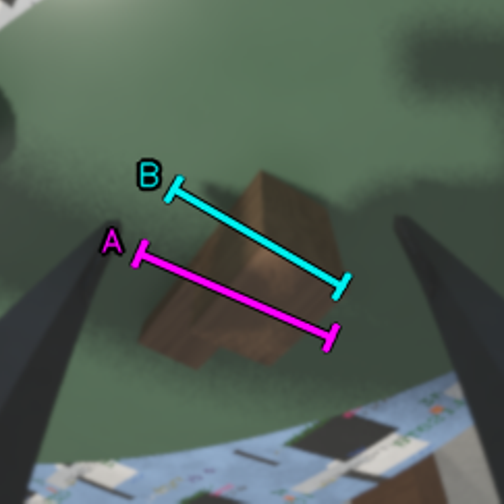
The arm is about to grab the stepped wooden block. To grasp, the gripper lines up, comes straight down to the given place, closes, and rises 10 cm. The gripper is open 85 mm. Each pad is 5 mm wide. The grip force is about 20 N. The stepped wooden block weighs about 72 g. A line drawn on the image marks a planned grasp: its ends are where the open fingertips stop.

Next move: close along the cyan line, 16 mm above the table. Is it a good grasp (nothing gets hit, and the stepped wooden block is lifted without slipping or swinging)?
Yes.
